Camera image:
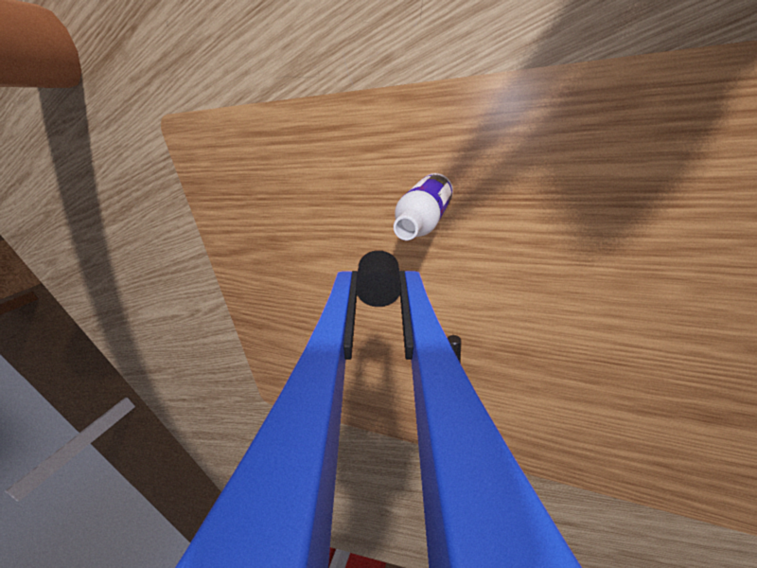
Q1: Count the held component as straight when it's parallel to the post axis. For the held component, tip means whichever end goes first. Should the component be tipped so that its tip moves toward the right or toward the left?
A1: Its tip should move toward the right.
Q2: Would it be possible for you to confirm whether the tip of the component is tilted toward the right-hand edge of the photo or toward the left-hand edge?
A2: It is tilted toward the left-hand edge.
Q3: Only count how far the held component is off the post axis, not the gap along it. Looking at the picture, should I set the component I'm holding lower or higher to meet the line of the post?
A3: higher
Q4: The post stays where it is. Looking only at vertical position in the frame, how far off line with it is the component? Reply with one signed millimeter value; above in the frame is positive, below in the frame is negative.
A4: -4 mm
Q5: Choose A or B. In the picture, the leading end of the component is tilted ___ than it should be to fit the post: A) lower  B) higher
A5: B
